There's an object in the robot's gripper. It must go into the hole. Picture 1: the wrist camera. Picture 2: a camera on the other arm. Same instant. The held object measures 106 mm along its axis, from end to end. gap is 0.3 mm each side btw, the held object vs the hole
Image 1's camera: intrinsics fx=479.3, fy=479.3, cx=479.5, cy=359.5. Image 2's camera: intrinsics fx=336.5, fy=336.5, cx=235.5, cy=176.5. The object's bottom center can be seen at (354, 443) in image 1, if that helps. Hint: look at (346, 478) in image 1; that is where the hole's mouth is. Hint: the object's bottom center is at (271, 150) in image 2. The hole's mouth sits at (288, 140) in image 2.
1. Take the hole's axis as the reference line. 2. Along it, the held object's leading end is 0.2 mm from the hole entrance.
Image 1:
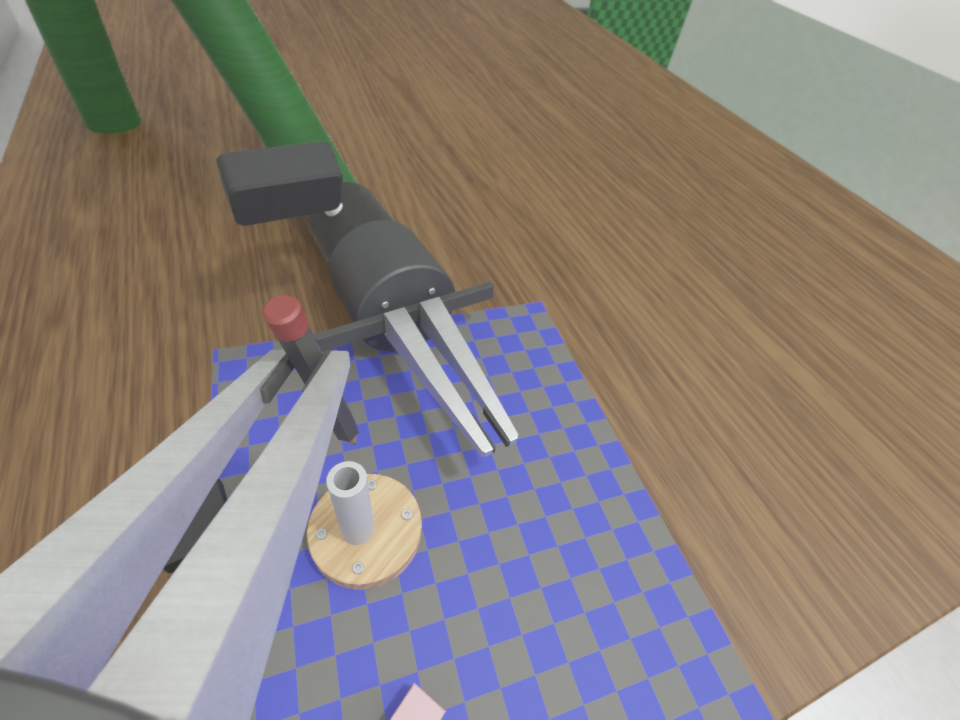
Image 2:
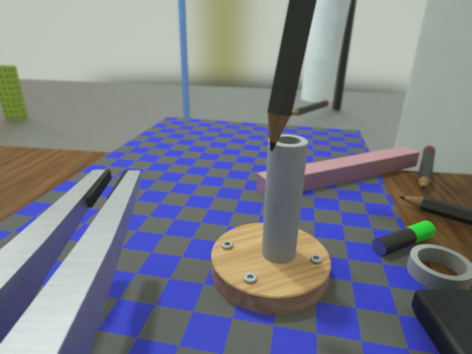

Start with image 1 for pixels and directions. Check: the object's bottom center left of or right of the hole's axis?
right
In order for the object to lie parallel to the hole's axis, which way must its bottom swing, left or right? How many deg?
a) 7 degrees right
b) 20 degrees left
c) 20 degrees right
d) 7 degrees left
d
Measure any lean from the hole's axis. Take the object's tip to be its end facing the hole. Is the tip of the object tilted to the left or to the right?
The tip is tilted to the right.
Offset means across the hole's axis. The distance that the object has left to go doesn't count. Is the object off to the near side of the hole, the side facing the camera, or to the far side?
far
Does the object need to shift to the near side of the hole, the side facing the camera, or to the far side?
near
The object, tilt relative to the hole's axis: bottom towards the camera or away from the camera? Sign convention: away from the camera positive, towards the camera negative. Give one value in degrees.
6
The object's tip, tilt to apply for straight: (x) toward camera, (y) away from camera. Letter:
x
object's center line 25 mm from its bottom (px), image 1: (342, 422)
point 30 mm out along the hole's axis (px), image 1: (338, 445)
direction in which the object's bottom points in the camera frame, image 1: [-0.02, 0.52, 0.85]
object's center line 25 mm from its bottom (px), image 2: (284, 88)
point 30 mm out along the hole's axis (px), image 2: (294, 70)
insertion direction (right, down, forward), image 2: [-0.02, 0.91, 0.41]
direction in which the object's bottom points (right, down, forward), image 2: [-0.16, 0.93, 0.33]
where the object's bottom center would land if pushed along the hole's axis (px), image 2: (271, 151)
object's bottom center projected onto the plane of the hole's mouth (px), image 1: (354, 444)
